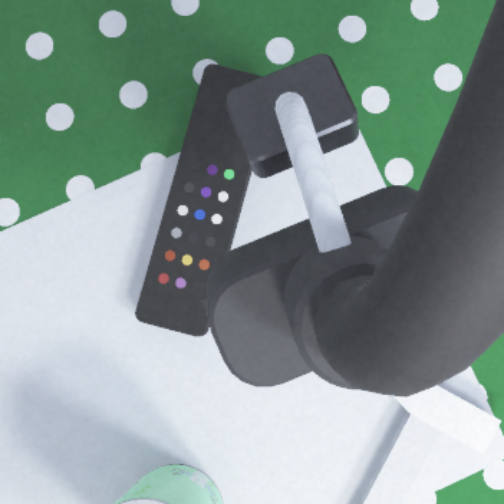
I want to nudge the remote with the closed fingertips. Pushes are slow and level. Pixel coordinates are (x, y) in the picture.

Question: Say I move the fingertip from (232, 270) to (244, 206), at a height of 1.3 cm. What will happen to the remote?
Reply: It slides along with almost no turn.
